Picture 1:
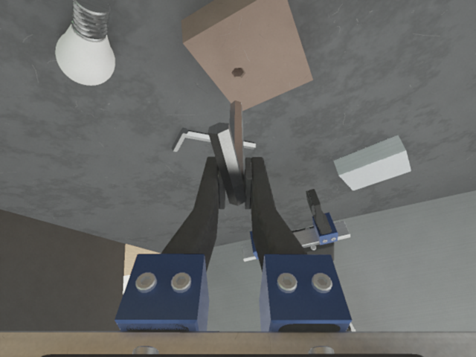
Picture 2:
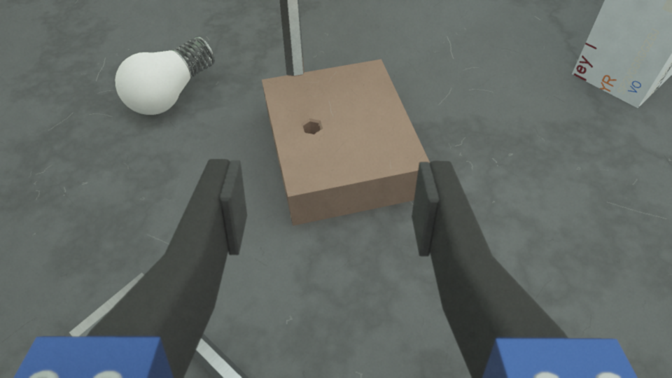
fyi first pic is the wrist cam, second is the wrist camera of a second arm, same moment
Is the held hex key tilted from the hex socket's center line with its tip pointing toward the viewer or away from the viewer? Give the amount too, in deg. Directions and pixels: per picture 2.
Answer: 26° toward

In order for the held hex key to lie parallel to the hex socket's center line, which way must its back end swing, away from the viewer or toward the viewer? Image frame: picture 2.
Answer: Toward

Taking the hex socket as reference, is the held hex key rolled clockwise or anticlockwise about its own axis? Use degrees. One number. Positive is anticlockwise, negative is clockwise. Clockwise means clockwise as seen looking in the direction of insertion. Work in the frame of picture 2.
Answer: -17

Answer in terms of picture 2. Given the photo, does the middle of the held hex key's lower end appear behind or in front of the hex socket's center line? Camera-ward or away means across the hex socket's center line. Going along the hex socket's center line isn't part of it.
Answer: Behind

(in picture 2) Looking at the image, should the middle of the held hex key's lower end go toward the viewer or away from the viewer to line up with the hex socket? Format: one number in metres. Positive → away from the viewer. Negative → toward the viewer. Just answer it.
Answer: -0.0021

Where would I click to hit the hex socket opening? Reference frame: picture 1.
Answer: (237, 73)

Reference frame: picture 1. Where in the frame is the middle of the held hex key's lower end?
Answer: (236, 105)

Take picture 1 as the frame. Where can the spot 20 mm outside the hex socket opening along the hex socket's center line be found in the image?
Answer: (242, 95)

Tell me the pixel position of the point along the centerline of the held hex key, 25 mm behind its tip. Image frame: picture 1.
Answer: (236, 124)

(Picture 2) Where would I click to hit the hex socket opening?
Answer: (311, 126)

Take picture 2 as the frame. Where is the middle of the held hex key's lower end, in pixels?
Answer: (295, 74)

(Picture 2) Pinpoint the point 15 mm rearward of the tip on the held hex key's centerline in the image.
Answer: (292, 36)

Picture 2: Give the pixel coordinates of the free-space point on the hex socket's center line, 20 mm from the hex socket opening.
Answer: (308, 92)

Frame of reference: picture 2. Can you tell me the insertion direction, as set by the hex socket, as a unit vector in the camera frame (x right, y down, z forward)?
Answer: [0.02, 0.61, 0.79]

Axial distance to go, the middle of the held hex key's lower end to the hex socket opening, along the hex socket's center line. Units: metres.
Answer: 0.0280 m

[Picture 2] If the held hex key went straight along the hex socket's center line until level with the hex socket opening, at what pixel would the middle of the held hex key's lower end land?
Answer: (301, 124)

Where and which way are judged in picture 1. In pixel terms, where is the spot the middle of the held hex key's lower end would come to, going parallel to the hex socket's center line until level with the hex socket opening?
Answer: (230, 73)
